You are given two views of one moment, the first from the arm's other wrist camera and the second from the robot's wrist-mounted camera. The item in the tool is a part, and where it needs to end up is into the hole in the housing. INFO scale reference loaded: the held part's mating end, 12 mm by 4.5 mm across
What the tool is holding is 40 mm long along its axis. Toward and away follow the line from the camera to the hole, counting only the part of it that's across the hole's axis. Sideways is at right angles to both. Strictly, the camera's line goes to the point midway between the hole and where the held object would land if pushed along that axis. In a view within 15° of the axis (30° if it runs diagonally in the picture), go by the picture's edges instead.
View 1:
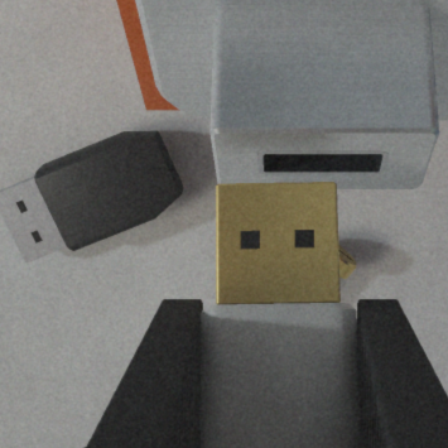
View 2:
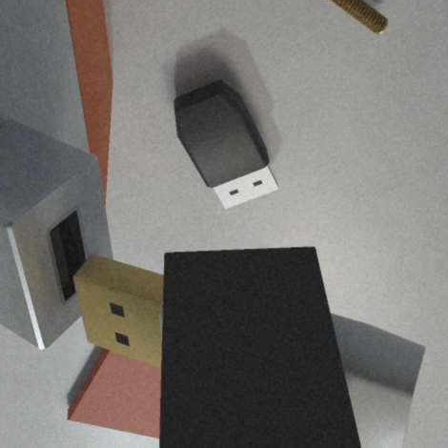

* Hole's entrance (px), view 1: (322, 162)
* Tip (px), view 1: (276, 186)
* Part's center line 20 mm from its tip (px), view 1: (279, 390)
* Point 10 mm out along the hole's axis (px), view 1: (324, 255)
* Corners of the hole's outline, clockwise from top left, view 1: (262, 153), (383, 153), (379, 172), (263, 172)
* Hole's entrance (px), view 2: (70, 256)
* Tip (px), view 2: (88, 298)
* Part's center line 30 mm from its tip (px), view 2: (322, 374)
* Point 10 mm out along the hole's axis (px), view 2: (133, 290)
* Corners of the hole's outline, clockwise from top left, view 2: (48, 231), (76, 208), (89, 279), (64, 302)
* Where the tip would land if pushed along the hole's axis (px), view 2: (70, 288)
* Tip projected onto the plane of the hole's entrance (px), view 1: (276, 158)

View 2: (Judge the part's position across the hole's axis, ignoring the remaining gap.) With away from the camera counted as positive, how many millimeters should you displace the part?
-3.5 mm

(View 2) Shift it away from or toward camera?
Toward

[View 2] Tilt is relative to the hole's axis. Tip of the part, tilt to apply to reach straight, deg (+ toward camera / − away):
-5°

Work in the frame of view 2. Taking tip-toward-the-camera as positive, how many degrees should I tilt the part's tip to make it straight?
-5 degrees

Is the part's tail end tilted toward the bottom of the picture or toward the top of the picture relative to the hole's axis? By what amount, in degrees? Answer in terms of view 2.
Up, 10°

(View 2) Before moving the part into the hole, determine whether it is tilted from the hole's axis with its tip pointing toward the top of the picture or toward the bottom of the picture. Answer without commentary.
Down

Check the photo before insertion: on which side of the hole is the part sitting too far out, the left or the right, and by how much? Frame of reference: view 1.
The left, 4.7 mm

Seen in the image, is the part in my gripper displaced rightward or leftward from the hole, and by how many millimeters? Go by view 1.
Leftward, 4.7 mm
